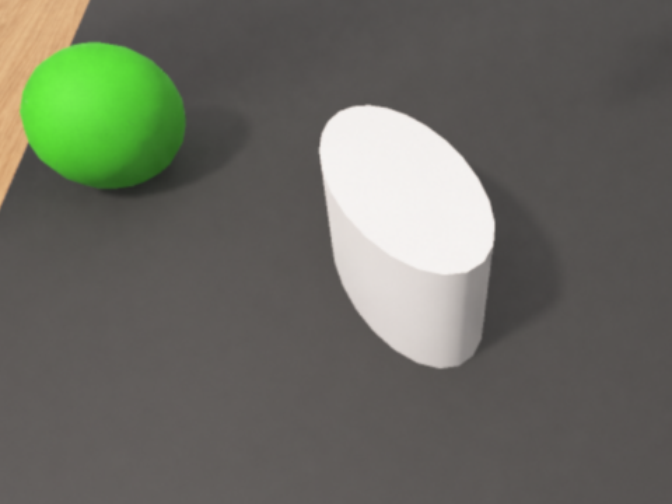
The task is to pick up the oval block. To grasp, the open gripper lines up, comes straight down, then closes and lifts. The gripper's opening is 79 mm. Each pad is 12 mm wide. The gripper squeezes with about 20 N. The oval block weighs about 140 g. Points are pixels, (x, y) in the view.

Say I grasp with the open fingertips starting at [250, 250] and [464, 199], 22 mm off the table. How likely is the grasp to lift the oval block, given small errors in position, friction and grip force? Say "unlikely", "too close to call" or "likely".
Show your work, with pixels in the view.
Way in: clear.
The fingers overlap it by 22 mm from their tips.
Width at the pads: 46 mm
Once gripped, the pads press on it head-on.
Weight: about 140 g
Center of mass: [401, 224], 5 mm horizontally from the middle of where it's gripped
The pads can hold that.
Answer: likely
